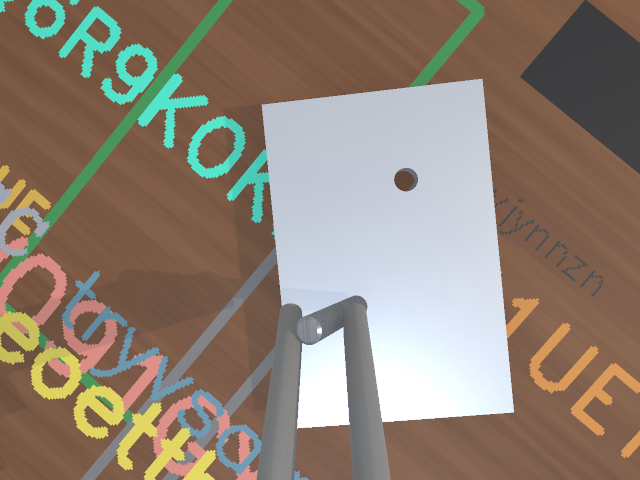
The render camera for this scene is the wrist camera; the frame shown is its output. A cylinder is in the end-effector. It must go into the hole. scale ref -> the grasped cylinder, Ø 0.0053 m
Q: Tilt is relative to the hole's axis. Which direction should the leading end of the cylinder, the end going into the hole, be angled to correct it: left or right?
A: left
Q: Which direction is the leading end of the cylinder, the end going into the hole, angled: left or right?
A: right
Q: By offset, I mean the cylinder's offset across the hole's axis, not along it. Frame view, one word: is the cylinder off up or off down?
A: down
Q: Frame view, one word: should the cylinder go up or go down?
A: up
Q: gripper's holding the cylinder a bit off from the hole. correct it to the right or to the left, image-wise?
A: to the right
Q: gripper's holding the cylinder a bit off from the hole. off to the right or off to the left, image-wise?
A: to the left
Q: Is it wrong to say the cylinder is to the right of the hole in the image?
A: Yes
